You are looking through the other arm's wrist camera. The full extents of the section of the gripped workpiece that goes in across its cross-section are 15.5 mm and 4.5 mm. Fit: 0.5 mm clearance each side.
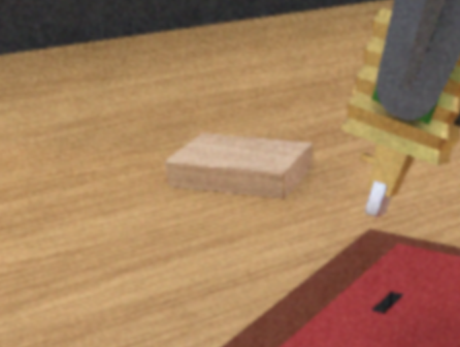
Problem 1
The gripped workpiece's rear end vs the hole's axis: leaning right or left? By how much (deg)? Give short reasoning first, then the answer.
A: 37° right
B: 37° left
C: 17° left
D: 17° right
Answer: Tip at [375, 213]
20 mm back along its center line: [396, 150]
If it were straight, that would be at [377, 149]
The difference has a component of 19.1 px right
At about 3.25 px/mm, that's 19.1 / 3.25 = 5.9 mm
Its rear end leans asin(5.9 / 20) = 17° that way, so its tip points left
Answer: D

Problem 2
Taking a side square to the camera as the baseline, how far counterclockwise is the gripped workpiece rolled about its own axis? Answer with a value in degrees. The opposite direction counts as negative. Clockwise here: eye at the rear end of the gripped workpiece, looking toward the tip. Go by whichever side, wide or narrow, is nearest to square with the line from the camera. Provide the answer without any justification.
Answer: -9

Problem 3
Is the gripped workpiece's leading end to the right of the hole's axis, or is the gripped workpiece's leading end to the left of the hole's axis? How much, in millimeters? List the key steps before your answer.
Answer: Tip at [375, 213], hole at [387, 302]
Gap along the axis ≈ 31.4 mm
Pushed straight in, it lands at [371, 302]
Its miss has a component of 16.1 px left
Scale that way ≈ 2.91 px/mm
Offset = 16.1 / 2.91 = 5.5 mm
Answer: left, 5.5 mm

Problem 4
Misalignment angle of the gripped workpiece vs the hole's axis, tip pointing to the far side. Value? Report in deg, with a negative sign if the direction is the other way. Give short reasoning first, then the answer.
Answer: If it were straight, the gripped workpiece would be seen about 69° from end-on
It's seen about 82° from end-on
Its rear end leans 82 - 69 = 13° to the far side, so its tip points to the near side
Answer: -13

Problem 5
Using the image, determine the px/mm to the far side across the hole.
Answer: 1.4
